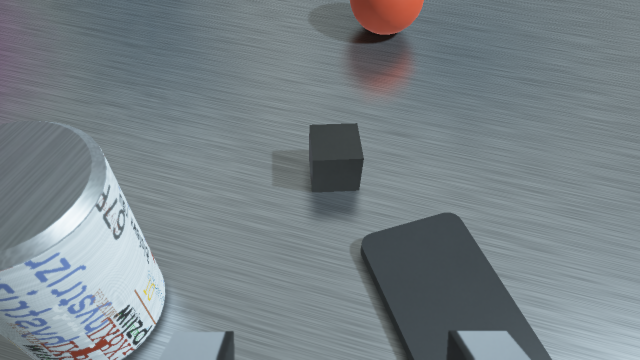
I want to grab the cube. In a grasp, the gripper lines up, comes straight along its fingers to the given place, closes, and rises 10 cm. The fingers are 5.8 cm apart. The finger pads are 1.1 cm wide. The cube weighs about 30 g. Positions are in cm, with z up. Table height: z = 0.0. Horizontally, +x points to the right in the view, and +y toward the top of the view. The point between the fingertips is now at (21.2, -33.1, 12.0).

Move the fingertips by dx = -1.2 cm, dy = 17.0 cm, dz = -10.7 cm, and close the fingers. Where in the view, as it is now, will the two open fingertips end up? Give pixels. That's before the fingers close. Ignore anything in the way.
(264, 155) and (349, 155)

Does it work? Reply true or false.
false

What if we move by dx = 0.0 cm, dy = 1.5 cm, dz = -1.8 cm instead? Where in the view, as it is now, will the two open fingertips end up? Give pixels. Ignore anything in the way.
(246, 323) and (425, 322)

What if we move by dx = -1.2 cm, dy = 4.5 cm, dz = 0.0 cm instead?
(215, 213) and (389, 214)

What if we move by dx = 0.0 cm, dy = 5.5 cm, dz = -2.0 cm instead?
(256, 221) and (407, 222)
